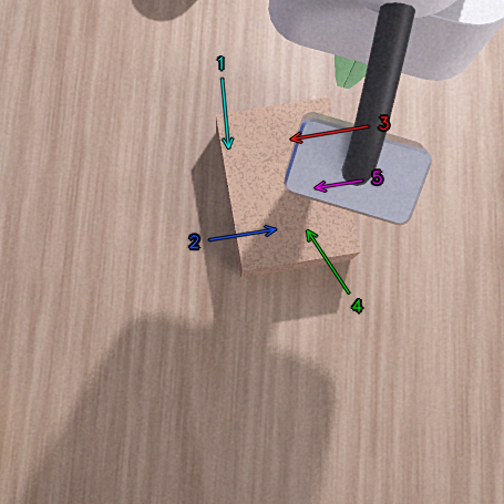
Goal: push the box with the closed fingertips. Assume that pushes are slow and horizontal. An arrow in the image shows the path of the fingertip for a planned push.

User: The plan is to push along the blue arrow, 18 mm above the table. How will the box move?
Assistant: It slides, and turns counterclockwise by about 25° (seen from above).

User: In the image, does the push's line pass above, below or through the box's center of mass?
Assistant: Below it

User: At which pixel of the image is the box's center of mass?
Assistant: (284, 188)

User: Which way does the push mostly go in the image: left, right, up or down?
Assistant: right

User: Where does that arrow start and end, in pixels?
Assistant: From (209, 239) to (274, 229)
